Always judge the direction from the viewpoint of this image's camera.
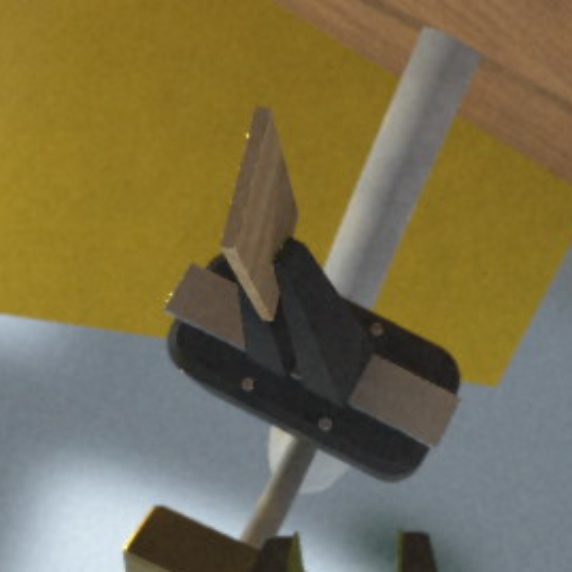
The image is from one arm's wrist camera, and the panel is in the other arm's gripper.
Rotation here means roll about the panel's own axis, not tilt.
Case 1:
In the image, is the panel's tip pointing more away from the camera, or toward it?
Toward

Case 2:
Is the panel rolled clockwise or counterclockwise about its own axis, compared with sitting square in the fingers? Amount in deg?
16° counterclockwise
